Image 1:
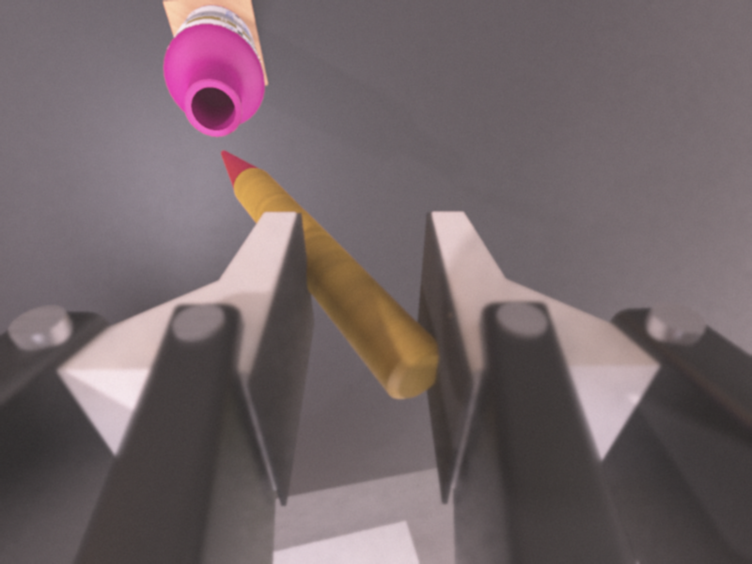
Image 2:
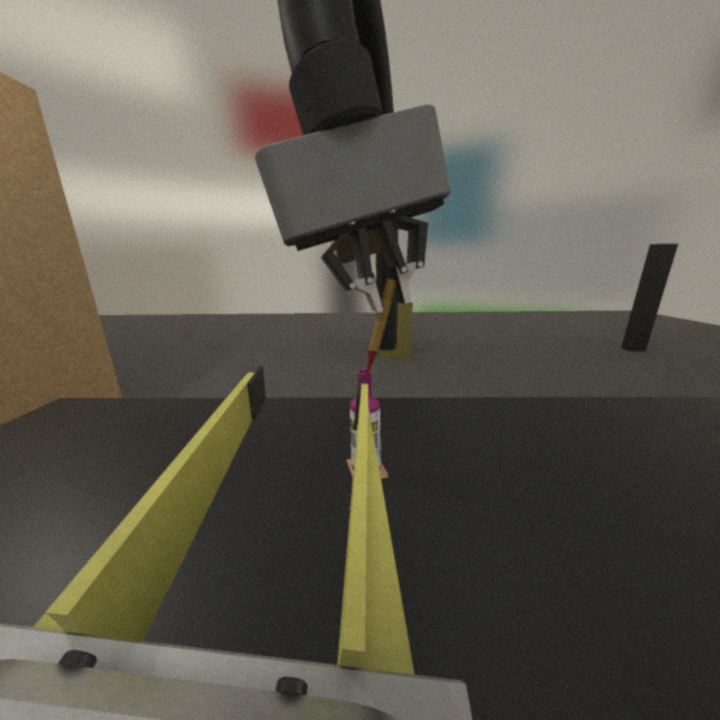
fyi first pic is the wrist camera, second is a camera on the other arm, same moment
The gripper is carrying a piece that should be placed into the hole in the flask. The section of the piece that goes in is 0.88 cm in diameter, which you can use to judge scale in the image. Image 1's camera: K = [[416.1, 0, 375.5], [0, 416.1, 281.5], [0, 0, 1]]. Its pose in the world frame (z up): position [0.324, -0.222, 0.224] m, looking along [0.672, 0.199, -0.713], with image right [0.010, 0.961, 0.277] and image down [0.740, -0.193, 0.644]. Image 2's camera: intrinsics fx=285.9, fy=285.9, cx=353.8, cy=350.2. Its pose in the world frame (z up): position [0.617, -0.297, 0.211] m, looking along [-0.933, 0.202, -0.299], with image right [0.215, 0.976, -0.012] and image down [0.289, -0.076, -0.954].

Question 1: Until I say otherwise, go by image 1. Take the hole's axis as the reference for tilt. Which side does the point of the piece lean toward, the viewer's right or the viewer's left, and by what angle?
The viewer's left, 16°
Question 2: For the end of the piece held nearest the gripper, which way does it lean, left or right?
right
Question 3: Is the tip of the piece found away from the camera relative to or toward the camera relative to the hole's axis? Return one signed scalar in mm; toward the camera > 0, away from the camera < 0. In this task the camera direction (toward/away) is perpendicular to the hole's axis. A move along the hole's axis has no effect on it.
-11.0
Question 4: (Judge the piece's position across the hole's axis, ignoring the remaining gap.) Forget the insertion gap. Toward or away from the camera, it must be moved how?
Toward the camera
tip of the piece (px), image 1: (224, 153)
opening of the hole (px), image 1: (213, 109)
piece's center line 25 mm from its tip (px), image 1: (254, 188)
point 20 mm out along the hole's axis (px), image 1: (211, 134)
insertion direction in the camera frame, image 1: [-0.27, -0.59, 0.76]
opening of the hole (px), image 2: (364, 371)
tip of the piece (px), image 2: (366, 374)
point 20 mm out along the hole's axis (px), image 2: (363, 351)
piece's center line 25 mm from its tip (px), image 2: (373, 349)
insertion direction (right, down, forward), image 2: [0.03, 0.97, 0.23]
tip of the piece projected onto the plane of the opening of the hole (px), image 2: (366, 374)
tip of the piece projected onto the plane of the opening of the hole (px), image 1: (224, 152)
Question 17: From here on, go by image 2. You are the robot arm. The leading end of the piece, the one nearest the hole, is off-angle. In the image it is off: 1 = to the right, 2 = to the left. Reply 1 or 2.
2
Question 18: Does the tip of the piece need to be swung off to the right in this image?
Yes.
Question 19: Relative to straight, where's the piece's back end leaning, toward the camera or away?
It's leaning away from the camera.
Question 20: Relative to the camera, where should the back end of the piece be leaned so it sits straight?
Toward the camera
